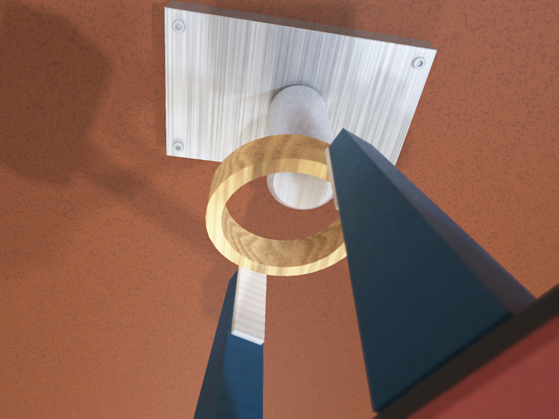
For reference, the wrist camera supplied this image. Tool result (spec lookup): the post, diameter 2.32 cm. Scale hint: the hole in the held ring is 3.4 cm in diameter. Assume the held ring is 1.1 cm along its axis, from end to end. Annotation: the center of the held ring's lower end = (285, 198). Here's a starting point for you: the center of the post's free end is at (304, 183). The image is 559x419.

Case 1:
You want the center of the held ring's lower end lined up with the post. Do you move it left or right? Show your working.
Leading end at (285, 198), post at (304, 183)
Gap along the axis ≈ 12.9 mm
Pushed straight on, it lands at (284, 173)
Its miss has a component of 19.1 px left
Scale that way ≈ 3.28 px/mm
Offset = 19.1 / 3.28 = 5.8 mm
So: Right
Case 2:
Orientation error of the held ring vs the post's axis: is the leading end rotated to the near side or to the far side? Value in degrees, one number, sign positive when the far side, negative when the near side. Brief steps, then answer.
If it were straight, the held ring would be seen about 35° from end-on
It's seen about 41° from end-on
Its rear end leans 41 - 35 = 6° to the far side, so its leading end points to the near side
So: -6
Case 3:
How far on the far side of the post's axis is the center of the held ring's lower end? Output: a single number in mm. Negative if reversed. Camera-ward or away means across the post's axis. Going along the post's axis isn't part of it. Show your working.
Leading end at (285, 198), post at (304, 183)
Gap along the axis ≈ 12.9 mm
Pushed straight on, it lands at (284, 173)
Its miss has a component of 10.9 px to the near side
Scale that way ≈ 2.77 px/mm
Offset = 10.9 / 2.77 = 3.9 mm
So: -3.9
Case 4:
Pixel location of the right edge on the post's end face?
(336, 181)
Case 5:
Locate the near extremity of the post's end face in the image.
(303, 155)
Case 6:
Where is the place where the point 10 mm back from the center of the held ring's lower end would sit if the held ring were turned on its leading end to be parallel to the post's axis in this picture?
(286, 220)
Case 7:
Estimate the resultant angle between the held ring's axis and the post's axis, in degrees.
5
